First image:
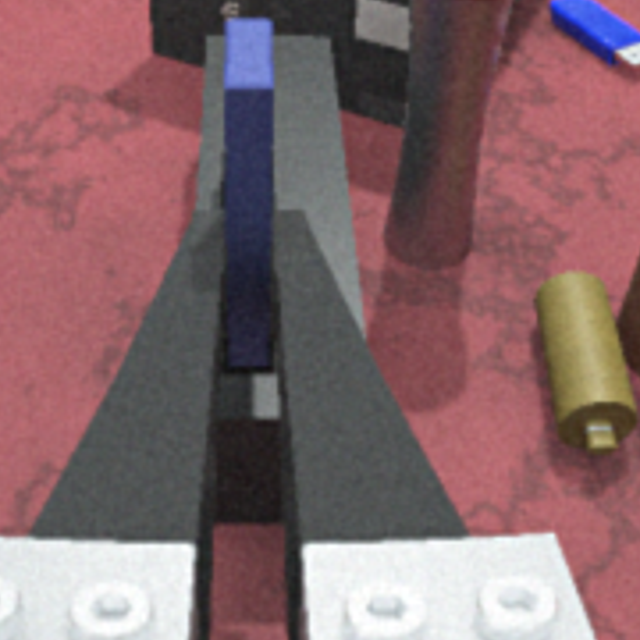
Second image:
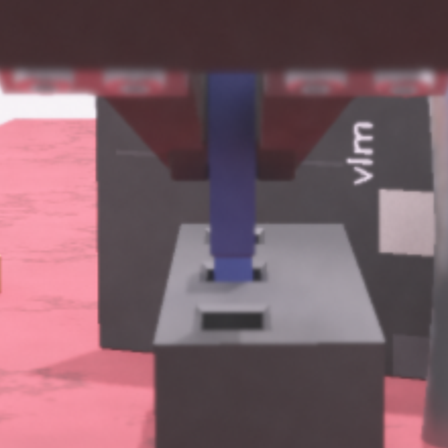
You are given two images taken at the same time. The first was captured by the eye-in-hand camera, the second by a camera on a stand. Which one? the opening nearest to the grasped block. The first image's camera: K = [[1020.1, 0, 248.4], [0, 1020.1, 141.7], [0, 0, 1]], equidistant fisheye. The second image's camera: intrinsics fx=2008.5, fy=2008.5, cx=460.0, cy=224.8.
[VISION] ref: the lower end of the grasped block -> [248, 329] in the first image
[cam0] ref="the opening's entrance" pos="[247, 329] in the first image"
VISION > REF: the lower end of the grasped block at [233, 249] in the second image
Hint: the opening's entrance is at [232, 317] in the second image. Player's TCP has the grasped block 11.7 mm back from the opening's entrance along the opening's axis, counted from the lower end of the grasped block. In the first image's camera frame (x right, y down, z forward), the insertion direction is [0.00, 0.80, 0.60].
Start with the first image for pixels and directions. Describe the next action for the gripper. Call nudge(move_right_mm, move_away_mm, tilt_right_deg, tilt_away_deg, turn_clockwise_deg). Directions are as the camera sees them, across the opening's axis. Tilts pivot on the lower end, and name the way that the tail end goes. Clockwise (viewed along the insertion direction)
nudge(-0.2, 10.7, 0, 0, 0)
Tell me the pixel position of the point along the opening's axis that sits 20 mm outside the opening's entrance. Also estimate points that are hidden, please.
[247, 248]
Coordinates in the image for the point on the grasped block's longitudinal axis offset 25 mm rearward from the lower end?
[248, 214]
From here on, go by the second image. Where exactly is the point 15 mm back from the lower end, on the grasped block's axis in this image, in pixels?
[232, 143]
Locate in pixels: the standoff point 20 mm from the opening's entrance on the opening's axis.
[231, 181]
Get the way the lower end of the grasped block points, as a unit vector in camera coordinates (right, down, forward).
[-0.01, 0.99, 0.13]
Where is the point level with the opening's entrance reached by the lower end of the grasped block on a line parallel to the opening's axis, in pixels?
[233, 330]
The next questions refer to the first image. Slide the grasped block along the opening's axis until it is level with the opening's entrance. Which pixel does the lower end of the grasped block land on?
[248, 375]
